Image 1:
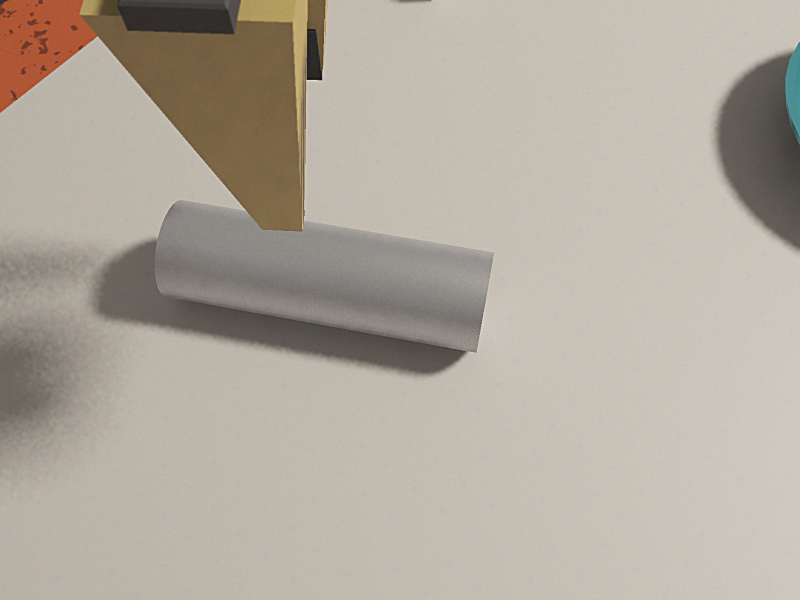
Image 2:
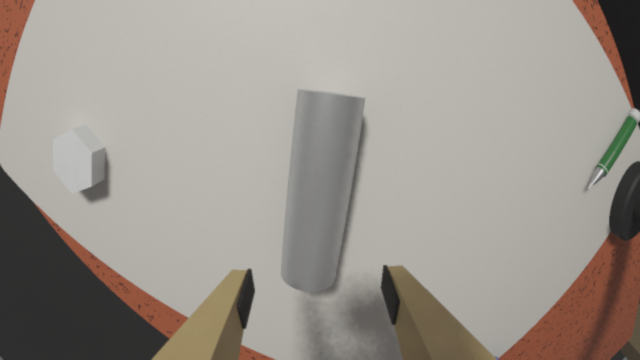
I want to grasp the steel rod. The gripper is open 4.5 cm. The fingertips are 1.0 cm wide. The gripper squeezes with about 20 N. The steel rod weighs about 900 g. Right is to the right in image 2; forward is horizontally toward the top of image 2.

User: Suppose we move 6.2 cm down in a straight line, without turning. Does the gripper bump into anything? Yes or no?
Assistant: No
